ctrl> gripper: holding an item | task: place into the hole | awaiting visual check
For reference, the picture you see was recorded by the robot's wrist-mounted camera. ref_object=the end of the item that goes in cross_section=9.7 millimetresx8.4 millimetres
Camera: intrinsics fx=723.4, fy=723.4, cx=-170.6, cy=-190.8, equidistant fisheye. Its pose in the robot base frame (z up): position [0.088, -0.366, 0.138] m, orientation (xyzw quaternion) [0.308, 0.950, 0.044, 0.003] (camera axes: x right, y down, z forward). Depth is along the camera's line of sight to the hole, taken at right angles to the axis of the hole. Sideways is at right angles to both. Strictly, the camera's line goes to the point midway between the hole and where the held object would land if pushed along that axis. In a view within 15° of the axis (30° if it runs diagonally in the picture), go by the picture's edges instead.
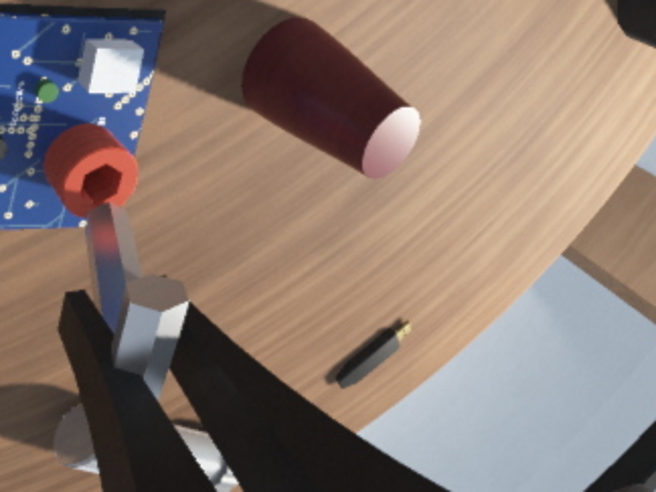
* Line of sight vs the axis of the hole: 38 degrees
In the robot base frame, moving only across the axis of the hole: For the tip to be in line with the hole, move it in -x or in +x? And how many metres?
0.004 m -x
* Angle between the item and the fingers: 16 degrees
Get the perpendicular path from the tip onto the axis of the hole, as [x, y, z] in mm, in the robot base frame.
[-3.5, -7.8, -0.7]
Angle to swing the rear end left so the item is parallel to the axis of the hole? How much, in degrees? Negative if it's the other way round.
-12
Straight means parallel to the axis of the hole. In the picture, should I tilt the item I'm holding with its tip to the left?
Yes
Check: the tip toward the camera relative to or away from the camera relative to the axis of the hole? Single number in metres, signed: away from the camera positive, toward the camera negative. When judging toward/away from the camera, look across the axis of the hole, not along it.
0.008
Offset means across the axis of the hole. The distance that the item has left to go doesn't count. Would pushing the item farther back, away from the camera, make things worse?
Yes
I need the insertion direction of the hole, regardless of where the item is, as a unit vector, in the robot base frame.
[0.06, 0.06, -1.00]
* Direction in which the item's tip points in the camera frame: [0.25, 0.02, 0.97]
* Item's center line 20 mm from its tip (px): [115, 271]
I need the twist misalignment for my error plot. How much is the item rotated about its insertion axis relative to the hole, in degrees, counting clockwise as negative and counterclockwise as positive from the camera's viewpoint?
5°
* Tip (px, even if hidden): [105, 219]
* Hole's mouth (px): [101, 184]
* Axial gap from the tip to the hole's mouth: 0.001 m
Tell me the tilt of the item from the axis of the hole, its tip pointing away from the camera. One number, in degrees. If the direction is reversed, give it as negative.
11
